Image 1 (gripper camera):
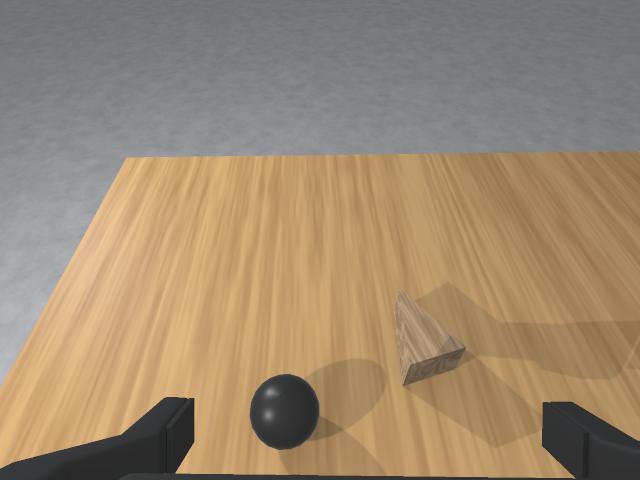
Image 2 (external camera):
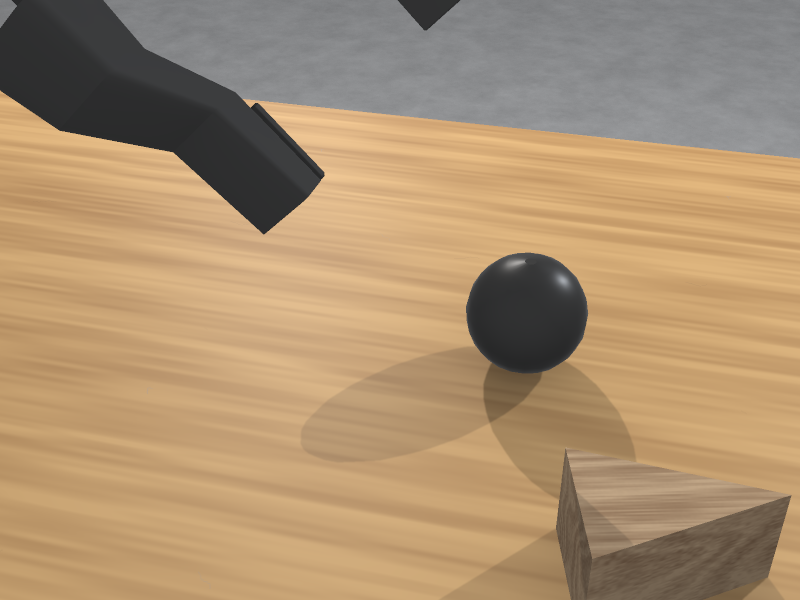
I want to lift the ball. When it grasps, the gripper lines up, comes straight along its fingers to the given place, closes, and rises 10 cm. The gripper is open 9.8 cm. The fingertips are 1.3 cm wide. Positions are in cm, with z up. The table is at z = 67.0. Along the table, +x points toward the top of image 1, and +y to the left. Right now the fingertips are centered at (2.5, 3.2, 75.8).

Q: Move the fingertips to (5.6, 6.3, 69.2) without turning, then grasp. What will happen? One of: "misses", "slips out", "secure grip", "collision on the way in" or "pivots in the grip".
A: secure grip

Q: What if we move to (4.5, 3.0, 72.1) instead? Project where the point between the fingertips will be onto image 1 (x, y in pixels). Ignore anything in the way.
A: (359, 404)

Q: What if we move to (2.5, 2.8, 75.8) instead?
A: (381, 421)

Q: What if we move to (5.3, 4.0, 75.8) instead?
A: (336, 334)

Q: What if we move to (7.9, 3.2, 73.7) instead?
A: (351, 305)
